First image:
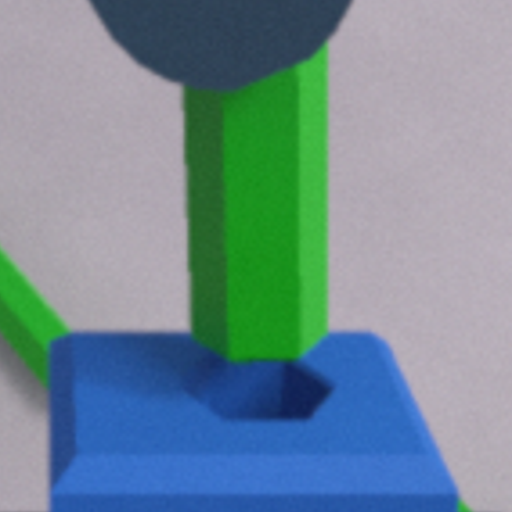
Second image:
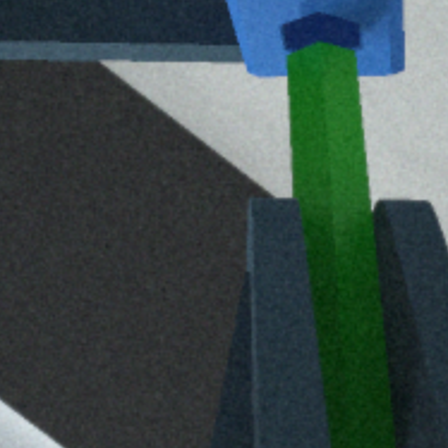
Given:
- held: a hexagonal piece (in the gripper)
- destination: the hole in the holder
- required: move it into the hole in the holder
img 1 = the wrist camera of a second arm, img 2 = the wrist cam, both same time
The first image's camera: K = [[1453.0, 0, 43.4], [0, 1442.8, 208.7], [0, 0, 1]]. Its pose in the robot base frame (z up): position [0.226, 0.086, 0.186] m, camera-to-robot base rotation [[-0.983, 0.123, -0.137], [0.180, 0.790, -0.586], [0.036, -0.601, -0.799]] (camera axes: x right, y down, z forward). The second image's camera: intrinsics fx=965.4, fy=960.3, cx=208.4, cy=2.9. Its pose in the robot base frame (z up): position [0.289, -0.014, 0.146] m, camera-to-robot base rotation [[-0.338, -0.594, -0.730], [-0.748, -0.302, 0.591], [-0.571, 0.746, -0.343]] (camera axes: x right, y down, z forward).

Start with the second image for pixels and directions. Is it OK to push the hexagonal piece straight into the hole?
No. Swing the hexagonal piece's rear end 5 degrees left and 4 degrees farther from the camera, pivoting on its leading end. Twist it 3 degrees counterclockwise, as seen from its rear end. Then slide it straight in.
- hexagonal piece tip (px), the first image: (259, 341)
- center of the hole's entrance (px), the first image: (256, 384)
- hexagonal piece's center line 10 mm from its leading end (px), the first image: (256, 195)
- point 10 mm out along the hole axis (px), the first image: (265, 246)
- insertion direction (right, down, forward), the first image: [0.00, 0.93, 0.38]
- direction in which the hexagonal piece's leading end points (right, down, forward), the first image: [0.06, 0.95, 0.29]
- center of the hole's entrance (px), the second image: (321, 37)
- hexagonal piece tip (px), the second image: (321, 61)
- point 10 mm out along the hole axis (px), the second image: (319, 113)
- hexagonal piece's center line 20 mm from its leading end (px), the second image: (333, 223)
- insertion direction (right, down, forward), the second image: [0.09, -0.83, 0.55]
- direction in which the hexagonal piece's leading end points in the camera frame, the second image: [0.01, -0.79, 0.61]
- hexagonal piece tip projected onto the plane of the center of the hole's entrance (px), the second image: (321, 37)
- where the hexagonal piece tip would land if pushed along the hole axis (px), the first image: (256, 384)
